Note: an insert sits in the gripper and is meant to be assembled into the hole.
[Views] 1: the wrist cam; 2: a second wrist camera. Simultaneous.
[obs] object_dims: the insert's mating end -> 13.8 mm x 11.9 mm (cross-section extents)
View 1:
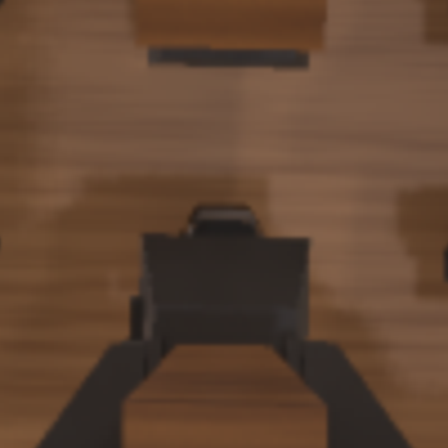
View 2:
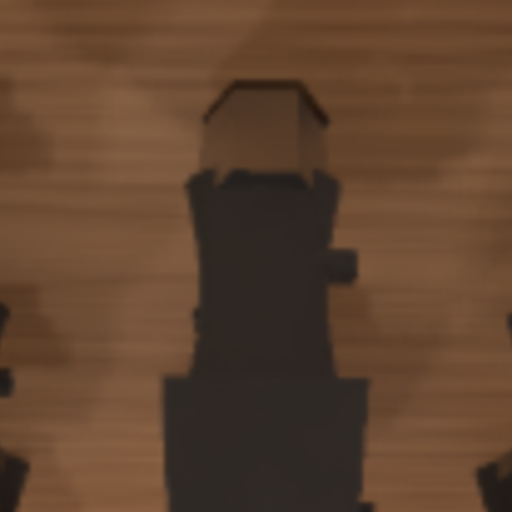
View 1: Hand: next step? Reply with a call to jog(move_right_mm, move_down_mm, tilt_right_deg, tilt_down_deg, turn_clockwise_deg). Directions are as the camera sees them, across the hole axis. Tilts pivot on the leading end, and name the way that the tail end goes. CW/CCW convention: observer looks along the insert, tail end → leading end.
jog(-0.3, -0.1, 0, 0, 0)
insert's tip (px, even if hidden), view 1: (223, 251)
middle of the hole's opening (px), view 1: (221, 249)
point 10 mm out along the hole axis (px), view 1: (221, 261)
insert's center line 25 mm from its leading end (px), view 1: (224, 282)
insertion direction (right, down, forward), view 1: [0.00, -0.01, 1.00]
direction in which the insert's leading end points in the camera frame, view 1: [0.00, 0.00, 1.00]
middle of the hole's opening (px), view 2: (266, 120)
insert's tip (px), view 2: (263, 126)
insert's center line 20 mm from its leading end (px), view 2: (263, 267)
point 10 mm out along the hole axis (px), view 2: (266, 188)
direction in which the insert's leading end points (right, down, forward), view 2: [0.00, -0.80, 0.60]
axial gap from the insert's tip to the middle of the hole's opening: 1 mm
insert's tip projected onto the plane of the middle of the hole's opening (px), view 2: (263, 119)
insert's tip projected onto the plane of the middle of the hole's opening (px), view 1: (223, 250)
